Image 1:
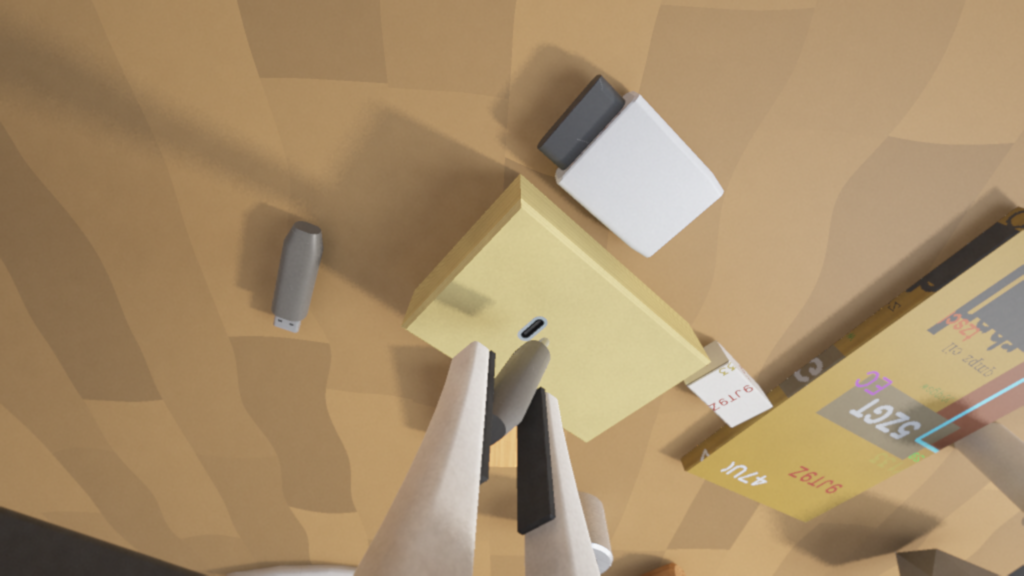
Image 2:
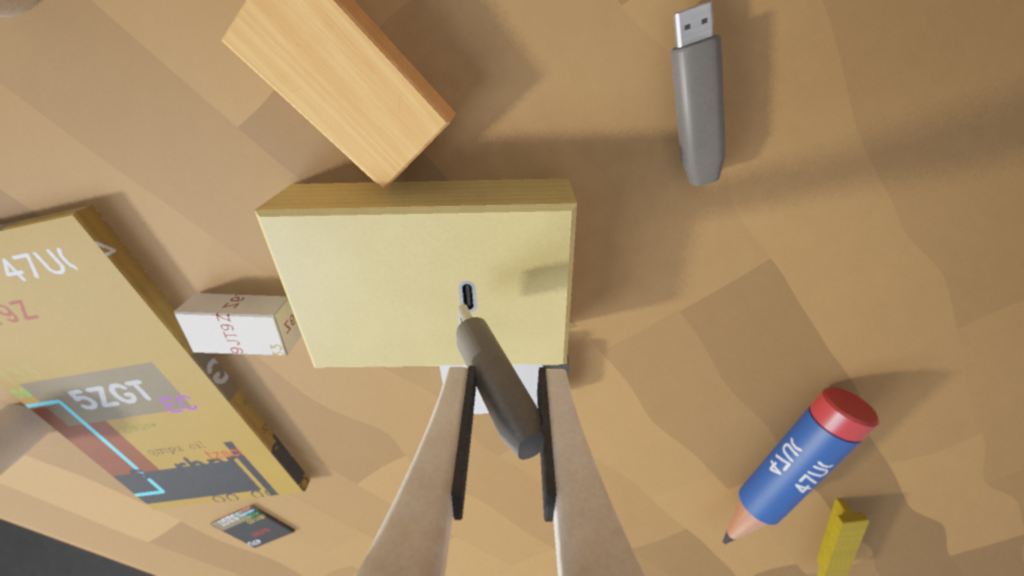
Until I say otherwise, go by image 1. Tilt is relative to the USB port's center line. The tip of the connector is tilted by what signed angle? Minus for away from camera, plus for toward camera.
-20°

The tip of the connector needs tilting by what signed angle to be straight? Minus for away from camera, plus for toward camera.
+20°

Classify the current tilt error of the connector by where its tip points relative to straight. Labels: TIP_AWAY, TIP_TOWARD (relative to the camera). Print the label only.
TIP_AWAY

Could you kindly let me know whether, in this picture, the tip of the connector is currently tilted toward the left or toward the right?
The tip is tilted toward the right.

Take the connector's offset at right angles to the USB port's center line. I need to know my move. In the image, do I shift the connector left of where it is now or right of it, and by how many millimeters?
Left of it, 1.0 mm

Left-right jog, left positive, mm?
1.0 mm
